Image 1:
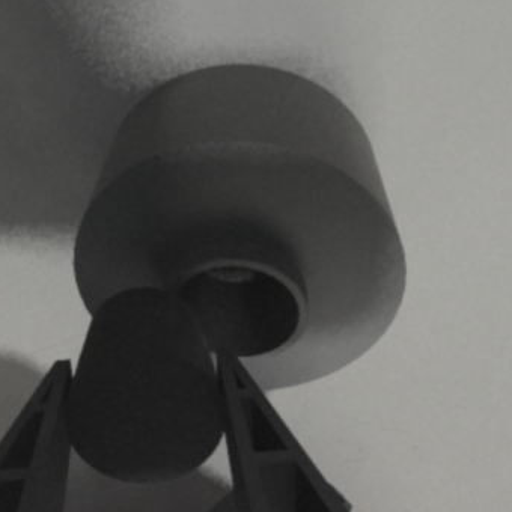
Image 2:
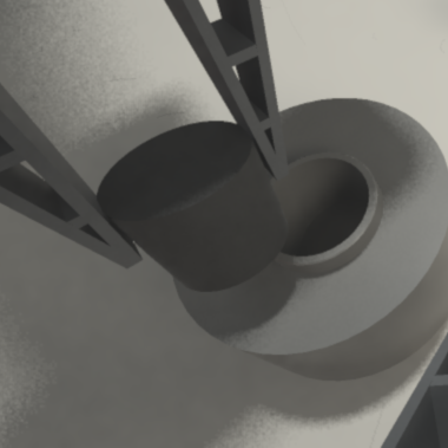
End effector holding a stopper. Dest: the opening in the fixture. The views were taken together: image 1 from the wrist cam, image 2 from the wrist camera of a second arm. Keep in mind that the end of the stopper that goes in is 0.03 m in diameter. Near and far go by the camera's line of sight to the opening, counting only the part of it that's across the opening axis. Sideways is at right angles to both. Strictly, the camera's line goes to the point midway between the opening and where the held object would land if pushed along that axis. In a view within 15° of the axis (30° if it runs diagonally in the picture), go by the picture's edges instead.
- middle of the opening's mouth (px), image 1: (235, 314)
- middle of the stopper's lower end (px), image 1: (145, 337)
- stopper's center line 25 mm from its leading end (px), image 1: (145, 407)
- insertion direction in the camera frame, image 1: [0.14, -0.54, 0.83]
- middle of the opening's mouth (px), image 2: (315, 204)
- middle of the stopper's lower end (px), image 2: (233, 245)
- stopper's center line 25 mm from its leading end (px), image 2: (185, 176)
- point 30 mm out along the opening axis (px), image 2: (268, 150)
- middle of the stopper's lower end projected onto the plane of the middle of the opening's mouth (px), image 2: (249, 257)
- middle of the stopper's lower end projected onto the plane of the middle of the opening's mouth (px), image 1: (150, 311)
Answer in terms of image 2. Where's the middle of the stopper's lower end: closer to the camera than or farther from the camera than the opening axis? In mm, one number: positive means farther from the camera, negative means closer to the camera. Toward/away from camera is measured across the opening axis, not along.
1.8
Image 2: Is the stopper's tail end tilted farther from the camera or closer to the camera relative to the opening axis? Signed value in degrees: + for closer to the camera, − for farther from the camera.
-13
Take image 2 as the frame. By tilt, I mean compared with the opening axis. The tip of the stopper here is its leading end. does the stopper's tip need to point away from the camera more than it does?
yes
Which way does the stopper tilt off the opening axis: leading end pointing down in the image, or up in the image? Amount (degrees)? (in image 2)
down, 11 degrees
